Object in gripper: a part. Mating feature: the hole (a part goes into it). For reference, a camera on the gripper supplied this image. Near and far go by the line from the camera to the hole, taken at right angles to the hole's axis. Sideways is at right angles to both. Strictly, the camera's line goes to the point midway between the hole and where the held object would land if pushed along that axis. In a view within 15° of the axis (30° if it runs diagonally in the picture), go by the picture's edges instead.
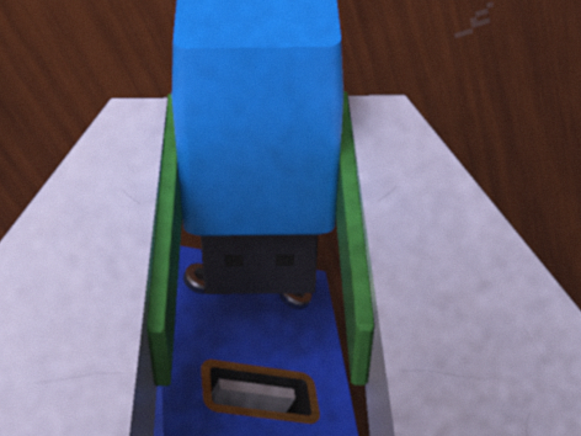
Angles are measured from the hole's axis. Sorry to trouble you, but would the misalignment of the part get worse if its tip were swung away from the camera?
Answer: Yes

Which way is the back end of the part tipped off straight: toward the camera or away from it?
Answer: The back end is tipped toward the camera.

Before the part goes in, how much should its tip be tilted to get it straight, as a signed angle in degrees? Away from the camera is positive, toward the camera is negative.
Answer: -11°

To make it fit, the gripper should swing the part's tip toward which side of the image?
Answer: Left

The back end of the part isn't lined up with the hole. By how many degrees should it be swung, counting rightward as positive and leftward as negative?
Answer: +18°

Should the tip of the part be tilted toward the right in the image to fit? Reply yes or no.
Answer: no

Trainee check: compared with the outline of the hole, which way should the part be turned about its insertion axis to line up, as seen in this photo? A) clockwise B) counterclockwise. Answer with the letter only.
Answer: B

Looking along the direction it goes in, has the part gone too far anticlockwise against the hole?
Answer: No

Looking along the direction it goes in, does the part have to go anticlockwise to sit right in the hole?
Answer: Yes

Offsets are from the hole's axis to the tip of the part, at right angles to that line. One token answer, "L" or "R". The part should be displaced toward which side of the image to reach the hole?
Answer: R
